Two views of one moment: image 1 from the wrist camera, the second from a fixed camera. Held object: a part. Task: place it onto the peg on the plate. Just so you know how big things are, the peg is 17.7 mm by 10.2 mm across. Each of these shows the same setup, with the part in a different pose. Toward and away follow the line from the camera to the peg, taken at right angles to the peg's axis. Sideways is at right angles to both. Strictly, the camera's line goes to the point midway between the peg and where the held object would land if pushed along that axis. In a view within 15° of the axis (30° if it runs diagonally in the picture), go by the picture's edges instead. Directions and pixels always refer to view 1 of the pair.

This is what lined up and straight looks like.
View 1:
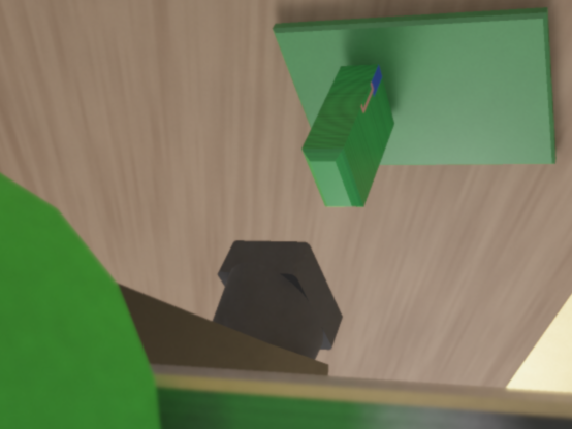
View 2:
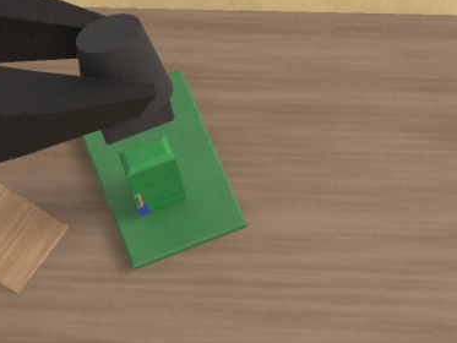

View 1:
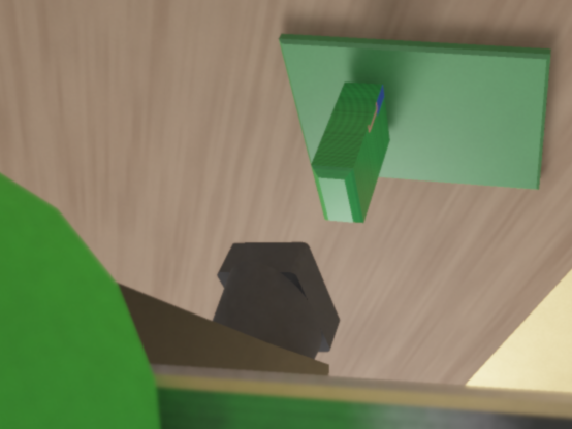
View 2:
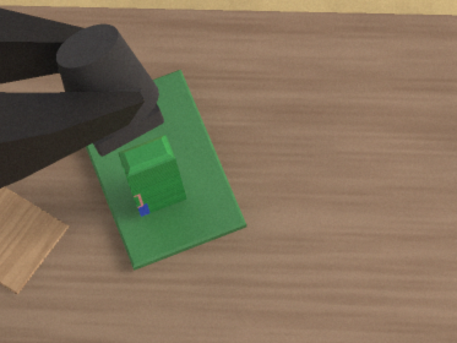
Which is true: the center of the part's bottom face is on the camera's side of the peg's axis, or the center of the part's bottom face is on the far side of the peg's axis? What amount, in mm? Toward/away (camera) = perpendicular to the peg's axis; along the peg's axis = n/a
3 mm to the camera's side
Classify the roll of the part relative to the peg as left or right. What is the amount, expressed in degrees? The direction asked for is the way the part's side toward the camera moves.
7° left
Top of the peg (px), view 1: (336,200)
